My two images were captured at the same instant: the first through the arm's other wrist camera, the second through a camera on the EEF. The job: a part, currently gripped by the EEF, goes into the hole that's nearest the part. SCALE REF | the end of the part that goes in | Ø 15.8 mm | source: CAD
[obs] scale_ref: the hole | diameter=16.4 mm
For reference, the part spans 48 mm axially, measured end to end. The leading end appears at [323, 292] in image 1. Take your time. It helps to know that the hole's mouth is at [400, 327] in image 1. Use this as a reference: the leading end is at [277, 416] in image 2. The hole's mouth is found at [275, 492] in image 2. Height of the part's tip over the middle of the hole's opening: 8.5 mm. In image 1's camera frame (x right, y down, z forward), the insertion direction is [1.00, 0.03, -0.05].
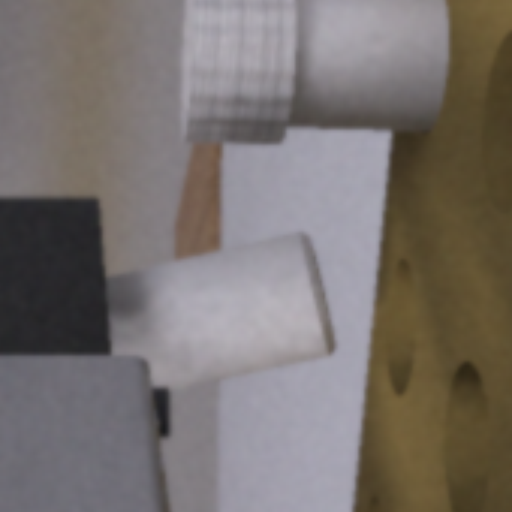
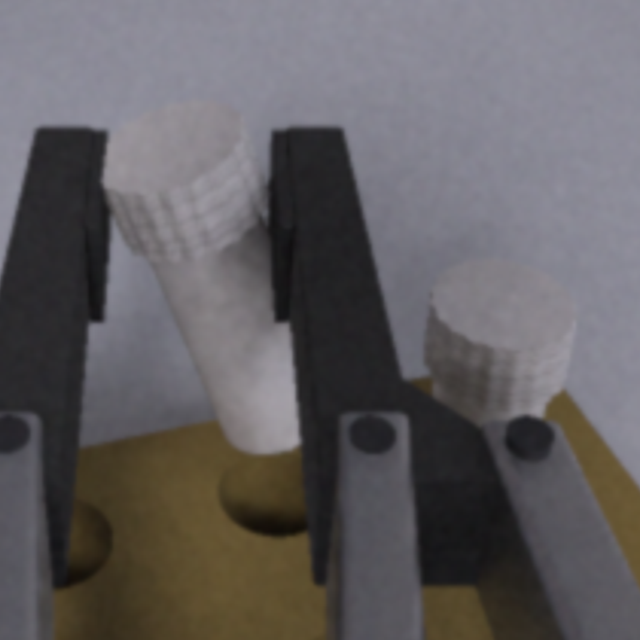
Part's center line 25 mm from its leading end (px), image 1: [127, 335]
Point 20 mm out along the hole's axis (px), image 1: [232, 321]
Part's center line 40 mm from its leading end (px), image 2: [189, 196]
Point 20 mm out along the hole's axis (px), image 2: [280, 386]
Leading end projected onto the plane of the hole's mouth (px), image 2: [275, 459]
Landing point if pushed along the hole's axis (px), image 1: [392, 294]
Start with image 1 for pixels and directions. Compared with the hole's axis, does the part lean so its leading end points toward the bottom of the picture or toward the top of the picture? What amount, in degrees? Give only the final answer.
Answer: Up, 15°
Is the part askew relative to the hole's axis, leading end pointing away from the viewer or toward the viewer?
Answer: Toward
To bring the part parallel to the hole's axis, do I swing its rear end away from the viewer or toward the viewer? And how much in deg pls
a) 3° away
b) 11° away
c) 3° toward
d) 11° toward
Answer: d
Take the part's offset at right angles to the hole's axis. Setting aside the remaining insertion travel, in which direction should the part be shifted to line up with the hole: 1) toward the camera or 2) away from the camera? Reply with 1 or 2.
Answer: 1
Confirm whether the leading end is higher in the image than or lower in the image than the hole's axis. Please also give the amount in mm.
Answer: Higher, 4.0 mm
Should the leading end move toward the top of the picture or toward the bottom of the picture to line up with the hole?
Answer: Down
